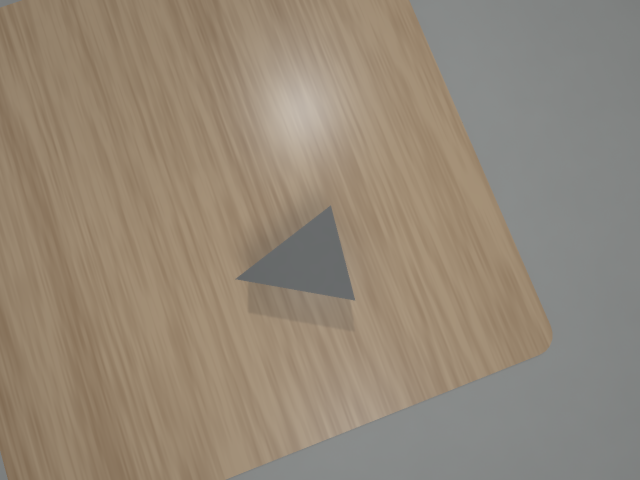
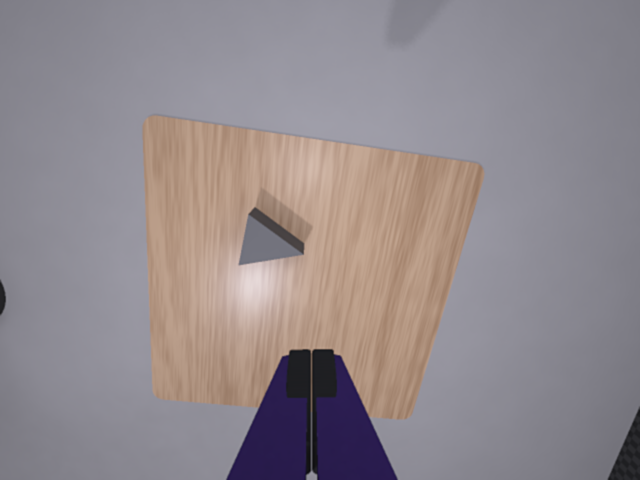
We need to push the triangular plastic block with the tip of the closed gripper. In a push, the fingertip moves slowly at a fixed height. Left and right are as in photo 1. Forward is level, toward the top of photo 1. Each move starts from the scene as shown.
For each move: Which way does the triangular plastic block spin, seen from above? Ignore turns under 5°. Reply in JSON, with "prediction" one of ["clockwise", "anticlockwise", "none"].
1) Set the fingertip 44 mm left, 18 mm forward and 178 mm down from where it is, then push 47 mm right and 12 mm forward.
{"prediction": "none"}
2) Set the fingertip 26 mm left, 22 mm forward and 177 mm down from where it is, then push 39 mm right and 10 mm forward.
{"prediction": "none"}
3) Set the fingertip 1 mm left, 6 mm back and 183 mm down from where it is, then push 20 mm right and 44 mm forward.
{"prediction": "clockwise"}
